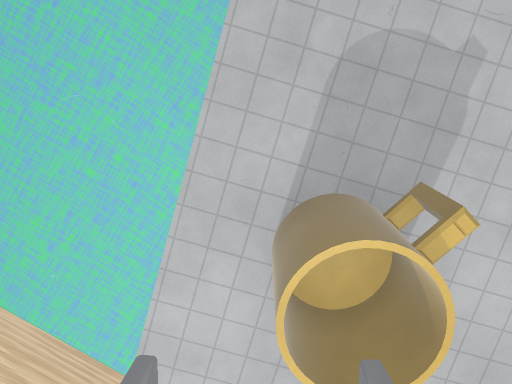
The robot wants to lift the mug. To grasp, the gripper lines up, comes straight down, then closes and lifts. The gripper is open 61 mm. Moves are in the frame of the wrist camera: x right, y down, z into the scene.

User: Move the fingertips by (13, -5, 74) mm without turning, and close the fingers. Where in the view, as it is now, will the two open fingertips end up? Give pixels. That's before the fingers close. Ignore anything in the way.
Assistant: (220, 304) and (352, 307)

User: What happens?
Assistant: It's held firmly, and lifts cleanly.

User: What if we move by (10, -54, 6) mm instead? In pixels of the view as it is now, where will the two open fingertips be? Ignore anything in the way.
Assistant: (193, 199) and (386, 202)

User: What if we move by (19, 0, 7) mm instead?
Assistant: (221, 368) and (412, 372)

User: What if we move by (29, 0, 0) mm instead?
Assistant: (251, 377) and (452, 381)
